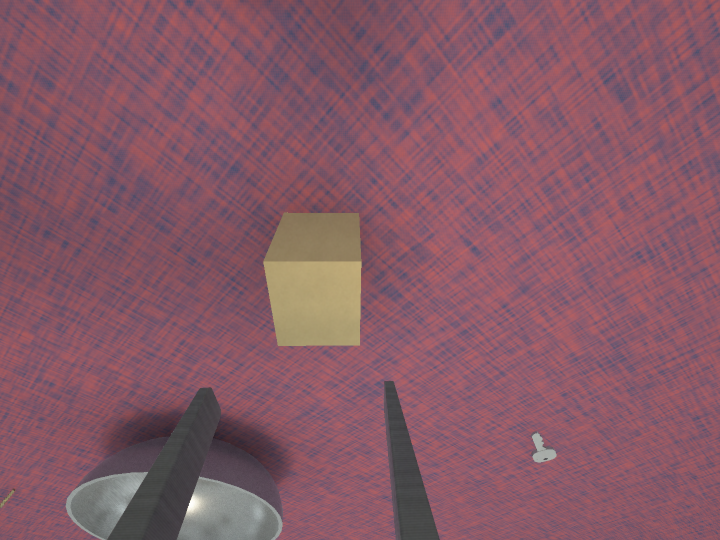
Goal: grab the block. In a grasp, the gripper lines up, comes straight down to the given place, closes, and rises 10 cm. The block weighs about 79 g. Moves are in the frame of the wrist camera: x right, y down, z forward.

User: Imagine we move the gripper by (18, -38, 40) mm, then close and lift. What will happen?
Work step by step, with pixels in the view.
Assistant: Open fingertips: (289, 287) and (415, 283)
Their height above the table: 30 mm
Way in: a finger hits the block at (279, 321).
Answer: A finger hits the block on the way in.
